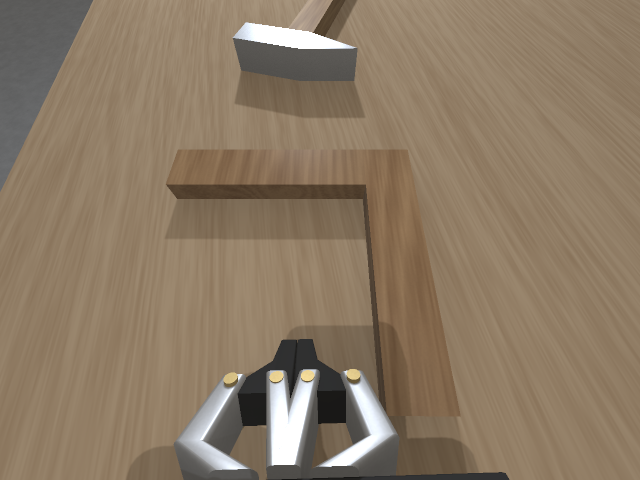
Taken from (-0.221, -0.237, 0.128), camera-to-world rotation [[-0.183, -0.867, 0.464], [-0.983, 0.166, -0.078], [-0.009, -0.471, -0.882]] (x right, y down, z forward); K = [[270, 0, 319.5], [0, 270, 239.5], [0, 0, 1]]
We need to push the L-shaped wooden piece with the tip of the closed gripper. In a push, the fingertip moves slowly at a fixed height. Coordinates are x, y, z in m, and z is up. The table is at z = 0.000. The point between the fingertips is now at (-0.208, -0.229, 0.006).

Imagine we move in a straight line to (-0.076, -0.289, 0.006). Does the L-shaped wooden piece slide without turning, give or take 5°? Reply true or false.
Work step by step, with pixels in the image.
The push goes from (298, 353) to (358, 124).
In the image, it goes mostly up.
The center of mass is at (333, 215).
The push's line passes through the center of mass.
Pushing up, through the center of mass, slides it with almost no turn.
Answer: true
